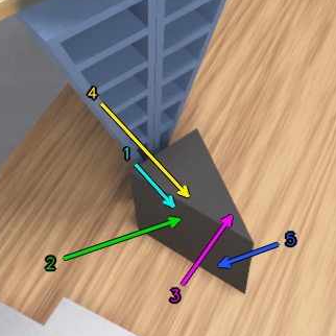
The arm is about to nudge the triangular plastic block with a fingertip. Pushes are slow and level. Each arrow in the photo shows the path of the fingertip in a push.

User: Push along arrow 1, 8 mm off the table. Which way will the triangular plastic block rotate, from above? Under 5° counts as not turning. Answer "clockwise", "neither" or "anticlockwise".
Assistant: neither
